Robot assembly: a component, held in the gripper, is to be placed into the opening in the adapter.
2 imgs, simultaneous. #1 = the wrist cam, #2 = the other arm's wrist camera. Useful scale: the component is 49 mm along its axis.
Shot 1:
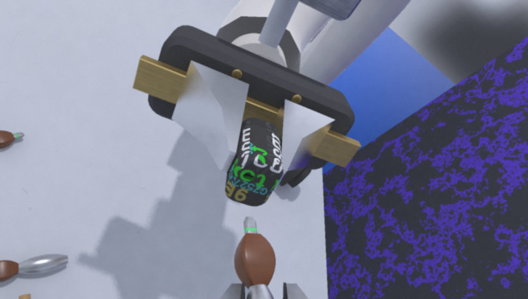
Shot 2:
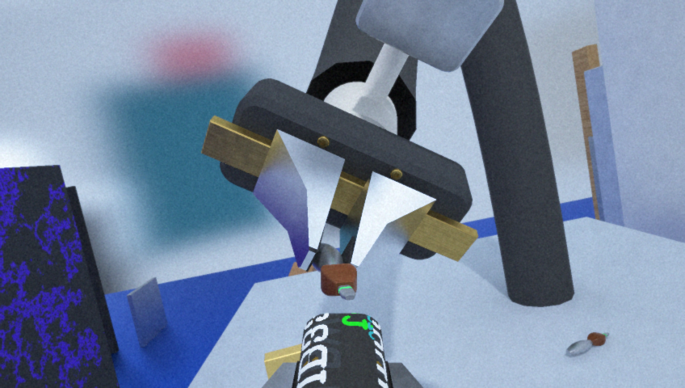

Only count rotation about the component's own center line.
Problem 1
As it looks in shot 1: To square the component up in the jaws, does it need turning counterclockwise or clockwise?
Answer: counterclockwise
